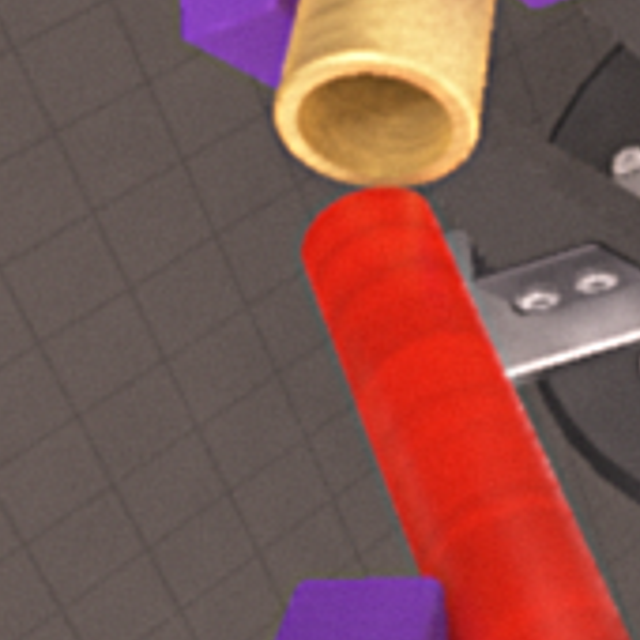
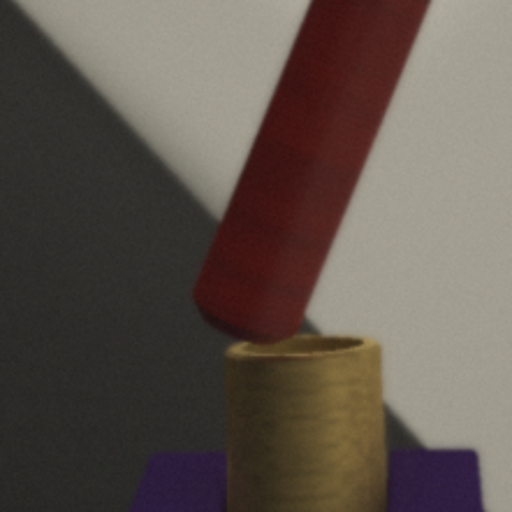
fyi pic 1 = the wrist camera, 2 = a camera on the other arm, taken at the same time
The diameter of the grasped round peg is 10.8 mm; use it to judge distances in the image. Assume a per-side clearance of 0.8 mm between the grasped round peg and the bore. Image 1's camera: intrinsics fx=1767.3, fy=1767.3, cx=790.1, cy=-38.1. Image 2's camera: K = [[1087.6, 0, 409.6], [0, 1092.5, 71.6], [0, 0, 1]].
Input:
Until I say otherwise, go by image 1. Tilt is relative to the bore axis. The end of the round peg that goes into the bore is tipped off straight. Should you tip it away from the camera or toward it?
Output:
toward
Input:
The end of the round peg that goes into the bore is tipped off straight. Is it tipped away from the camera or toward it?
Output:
away
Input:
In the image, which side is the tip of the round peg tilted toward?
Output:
Left
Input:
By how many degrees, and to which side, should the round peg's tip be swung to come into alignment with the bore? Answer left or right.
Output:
22.7 degrees, right
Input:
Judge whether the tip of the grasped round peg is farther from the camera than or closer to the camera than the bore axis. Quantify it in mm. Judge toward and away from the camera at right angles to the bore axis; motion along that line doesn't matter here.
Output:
farther, 9.0 mm
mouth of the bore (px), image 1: [375, 126]
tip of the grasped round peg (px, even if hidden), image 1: [363, 224]
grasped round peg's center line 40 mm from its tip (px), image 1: [531, 626]
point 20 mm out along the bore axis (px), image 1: [335, 336]
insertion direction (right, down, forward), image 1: [-0.03, -0.68, 0.73]
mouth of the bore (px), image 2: [303, 345]
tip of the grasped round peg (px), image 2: [238, 327]
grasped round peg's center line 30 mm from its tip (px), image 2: [357, 34]
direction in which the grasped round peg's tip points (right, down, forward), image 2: [-0.38, 0.93, 0.01]
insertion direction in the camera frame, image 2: [0.04, 0.99, -0.11]
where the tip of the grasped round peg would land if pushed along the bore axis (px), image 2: [239, 357]
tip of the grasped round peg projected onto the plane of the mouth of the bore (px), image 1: [368, 198]
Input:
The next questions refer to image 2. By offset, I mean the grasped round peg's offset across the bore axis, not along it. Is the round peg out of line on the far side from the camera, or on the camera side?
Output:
On the camera side, 6.5 mm.
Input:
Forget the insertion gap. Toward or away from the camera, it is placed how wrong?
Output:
Too much toward the camera
